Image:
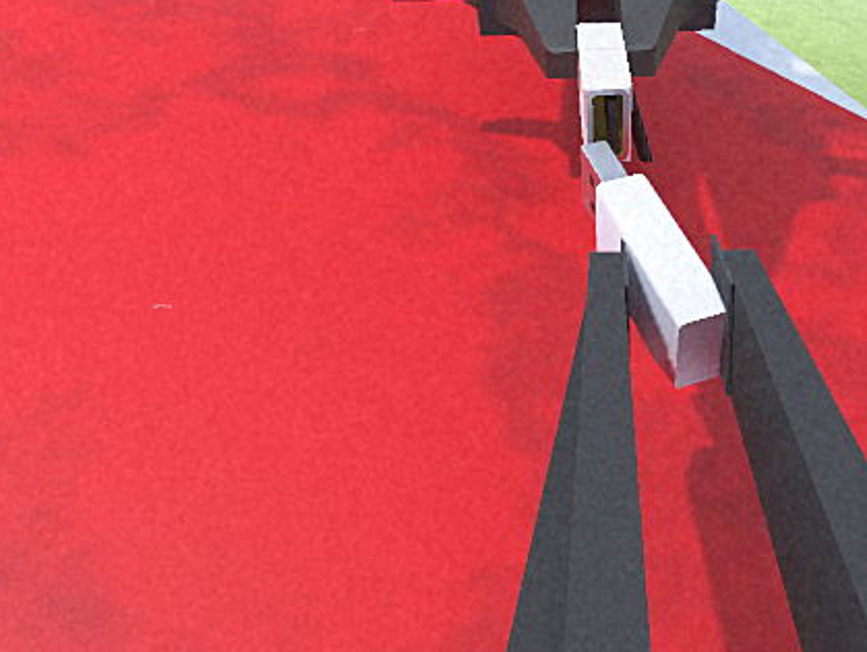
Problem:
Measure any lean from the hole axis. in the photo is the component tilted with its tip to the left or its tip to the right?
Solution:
left

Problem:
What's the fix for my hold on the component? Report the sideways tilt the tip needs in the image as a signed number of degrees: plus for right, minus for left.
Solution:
16°

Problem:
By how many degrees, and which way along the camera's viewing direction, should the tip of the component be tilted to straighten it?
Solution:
2° away from the camera

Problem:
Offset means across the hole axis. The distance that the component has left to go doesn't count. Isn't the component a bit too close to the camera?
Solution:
No

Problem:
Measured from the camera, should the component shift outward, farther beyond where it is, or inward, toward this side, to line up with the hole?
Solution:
Inward

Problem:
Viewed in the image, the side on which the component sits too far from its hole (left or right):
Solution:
Left
